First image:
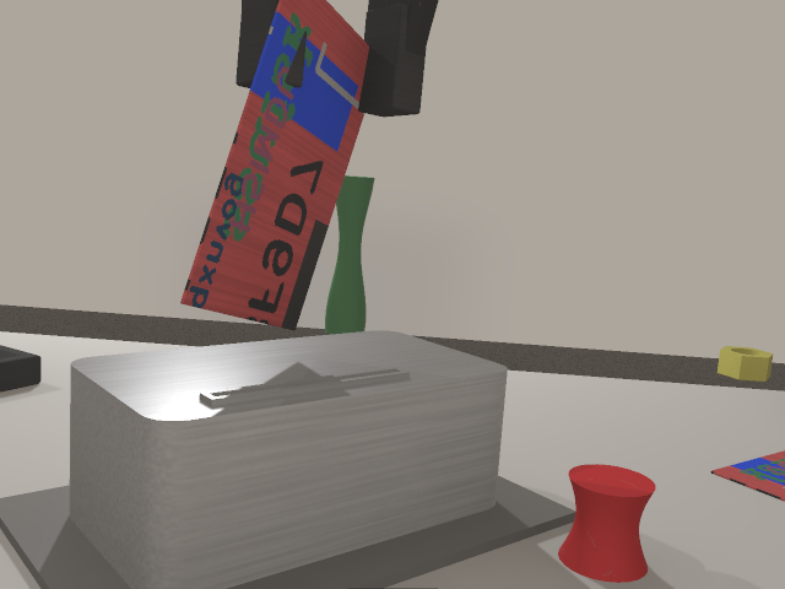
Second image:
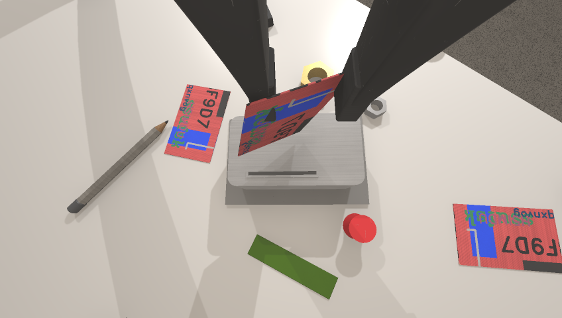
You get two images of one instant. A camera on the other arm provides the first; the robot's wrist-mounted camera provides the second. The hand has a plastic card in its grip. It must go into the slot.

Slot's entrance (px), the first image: (313,381)
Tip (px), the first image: (244,318)
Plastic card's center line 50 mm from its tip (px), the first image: (301,141)
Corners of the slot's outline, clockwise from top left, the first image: (209,393), (394,368), (401,371), (215,396)
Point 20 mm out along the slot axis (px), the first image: (317,304)
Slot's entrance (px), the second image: (281,173)
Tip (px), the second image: (270,143)
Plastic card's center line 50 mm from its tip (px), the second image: (286,118)
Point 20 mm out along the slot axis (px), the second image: (280,169)
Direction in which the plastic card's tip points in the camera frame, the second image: [-0.23, 0.20, 0.95]
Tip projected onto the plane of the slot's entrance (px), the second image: (272,147)
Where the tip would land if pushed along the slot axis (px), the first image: (242,364)

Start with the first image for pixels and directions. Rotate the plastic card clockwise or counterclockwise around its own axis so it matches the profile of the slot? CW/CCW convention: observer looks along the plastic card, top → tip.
Clockwise

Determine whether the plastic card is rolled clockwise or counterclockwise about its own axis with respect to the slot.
Counterclockwise

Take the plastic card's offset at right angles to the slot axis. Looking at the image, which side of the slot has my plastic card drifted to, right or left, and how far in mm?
Left, 19 mm

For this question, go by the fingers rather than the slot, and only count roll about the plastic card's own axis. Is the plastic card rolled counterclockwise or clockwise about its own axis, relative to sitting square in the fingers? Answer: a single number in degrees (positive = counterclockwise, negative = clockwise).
26

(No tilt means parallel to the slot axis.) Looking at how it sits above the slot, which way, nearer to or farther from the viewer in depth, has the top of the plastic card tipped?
Away from the viewer

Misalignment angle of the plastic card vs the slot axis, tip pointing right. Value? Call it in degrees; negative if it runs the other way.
-15

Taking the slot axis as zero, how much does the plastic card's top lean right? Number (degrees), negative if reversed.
15

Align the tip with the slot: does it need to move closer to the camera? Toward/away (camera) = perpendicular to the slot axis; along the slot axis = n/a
Yes

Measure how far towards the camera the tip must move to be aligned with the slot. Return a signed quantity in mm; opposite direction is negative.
15
